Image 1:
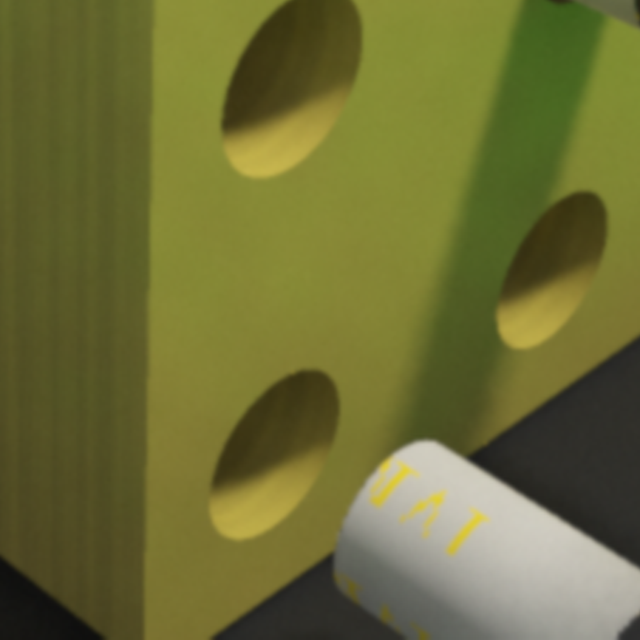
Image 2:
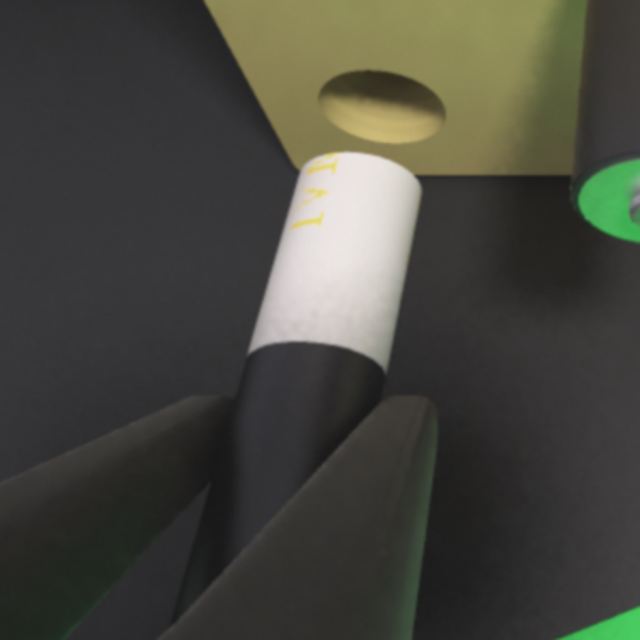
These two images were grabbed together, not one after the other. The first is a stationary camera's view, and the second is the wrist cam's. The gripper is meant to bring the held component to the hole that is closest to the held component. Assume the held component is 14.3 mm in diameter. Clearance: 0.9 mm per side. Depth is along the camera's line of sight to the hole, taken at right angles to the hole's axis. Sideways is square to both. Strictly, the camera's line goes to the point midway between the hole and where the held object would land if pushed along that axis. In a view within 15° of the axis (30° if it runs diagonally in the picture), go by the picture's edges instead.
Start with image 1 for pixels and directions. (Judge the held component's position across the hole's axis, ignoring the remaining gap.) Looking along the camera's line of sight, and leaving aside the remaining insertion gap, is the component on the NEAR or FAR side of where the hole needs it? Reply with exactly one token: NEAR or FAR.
NEAR
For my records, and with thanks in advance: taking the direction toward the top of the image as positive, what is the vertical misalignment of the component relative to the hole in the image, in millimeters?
+0.9 mm
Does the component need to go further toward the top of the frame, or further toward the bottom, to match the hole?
Further toward the bottom
